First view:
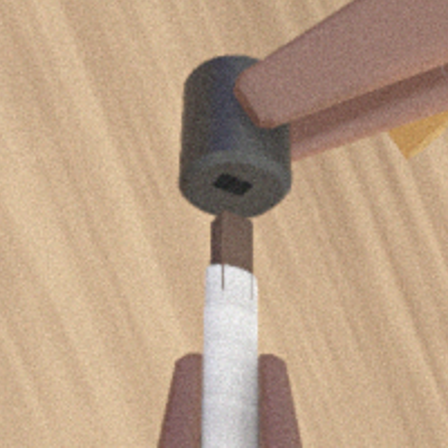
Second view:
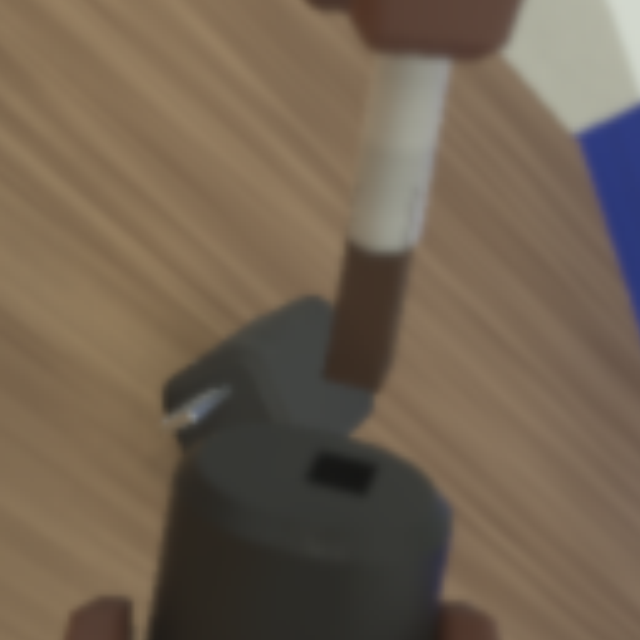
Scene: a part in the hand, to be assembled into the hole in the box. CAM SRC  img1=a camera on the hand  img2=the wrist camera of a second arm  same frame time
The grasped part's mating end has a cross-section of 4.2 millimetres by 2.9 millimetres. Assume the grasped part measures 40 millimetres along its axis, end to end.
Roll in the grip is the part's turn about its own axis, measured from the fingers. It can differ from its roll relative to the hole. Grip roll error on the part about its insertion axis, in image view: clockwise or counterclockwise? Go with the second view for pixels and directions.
clockwise

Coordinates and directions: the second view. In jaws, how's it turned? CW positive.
+31°

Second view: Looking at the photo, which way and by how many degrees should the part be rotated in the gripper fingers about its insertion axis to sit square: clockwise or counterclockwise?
counterclockwise, 31°
